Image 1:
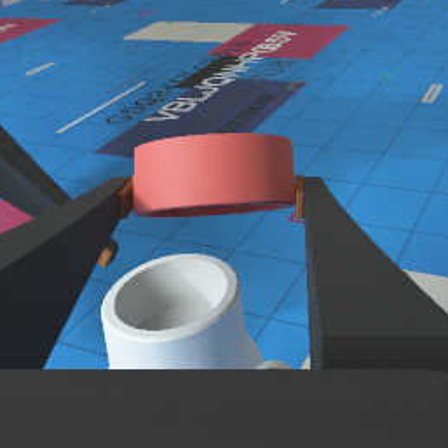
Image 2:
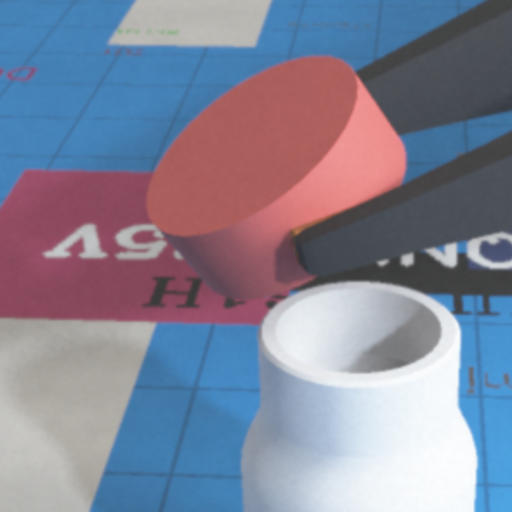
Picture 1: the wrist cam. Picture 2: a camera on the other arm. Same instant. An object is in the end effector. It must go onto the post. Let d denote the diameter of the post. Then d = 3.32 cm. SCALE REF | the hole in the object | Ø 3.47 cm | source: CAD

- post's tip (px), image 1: x=171, y=292
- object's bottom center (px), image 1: x=216, y=210
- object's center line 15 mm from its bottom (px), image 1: x=214, y=147
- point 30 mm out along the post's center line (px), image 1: x=154, y=176
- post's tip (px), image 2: x=358, y=328
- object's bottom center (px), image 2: x=300, y=208
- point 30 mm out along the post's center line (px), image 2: x=359, y=159
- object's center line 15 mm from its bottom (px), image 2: x=250, y=143
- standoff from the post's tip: 17.2 mm
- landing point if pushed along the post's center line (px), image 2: x=302, y=300
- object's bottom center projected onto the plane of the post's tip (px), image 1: x=224, y=274
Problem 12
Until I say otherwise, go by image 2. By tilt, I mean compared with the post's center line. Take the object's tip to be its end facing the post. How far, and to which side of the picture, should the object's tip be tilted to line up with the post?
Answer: 30° to the left
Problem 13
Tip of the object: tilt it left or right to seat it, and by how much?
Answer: Left by 30°
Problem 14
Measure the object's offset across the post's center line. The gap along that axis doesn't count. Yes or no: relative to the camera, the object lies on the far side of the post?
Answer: Yes
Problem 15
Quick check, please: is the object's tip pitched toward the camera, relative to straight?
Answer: No
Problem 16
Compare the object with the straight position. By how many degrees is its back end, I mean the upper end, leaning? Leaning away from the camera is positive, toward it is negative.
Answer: -12°
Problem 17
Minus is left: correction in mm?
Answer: 9.3 mm
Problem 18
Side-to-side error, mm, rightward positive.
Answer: -9.3 mm
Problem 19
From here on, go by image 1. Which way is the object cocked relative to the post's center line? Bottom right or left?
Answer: left
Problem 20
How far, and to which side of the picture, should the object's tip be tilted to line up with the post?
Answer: 7° to the right
